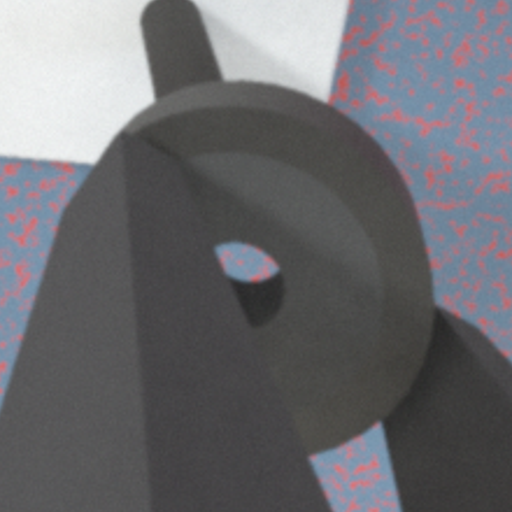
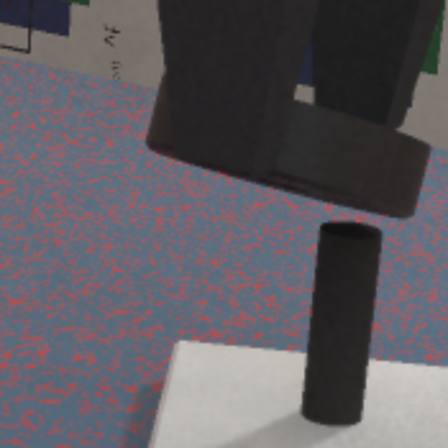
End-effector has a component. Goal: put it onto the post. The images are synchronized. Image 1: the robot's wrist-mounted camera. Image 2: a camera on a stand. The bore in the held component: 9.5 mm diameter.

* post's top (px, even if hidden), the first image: [198, 121]
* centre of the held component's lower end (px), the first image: [246, 242]
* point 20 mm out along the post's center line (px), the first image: [226, 225]
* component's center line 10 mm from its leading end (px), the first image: [239, 284]
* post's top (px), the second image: [351, 229]
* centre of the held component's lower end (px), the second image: [279, 184]
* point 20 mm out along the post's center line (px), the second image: [366, 93]
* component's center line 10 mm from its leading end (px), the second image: [297, 115]
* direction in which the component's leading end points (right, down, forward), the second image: [-0.26, 0.97, 0.05]
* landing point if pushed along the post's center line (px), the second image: [274, 233]
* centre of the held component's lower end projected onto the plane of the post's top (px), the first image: [235, 204]
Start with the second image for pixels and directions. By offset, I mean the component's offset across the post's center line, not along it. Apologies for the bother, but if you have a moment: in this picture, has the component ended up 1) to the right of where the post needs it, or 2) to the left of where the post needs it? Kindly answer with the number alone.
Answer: 2
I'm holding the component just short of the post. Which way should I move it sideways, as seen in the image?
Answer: Right.
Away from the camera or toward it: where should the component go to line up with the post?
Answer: Away from it
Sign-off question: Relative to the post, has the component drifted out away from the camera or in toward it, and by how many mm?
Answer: In toward the camera, 6 mm
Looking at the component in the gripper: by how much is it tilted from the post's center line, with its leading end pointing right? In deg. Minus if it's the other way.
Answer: -9
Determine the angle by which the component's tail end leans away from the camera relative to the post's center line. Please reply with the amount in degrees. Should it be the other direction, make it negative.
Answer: 17
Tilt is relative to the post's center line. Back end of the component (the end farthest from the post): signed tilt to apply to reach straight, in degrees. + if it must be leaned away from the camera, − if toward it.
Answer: -17°
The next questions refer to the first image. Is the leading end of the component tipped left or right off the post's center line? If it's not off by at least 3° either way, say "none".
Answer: right
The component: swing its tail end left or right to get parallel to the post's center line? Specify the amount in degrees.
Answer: right, 12°
